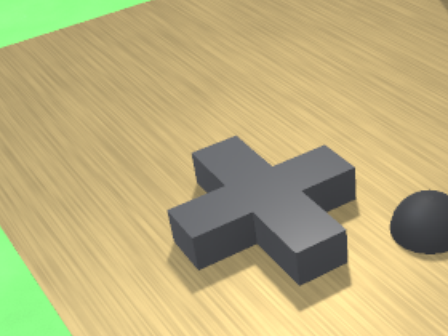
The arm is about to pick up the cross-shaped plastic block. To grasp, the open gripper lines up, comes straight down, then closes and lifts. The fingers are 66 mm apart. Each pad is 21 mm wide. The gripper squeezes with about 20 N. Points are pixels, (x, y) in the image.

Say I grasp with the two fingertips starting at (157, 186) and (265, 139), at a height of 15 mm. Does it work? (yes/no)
yes
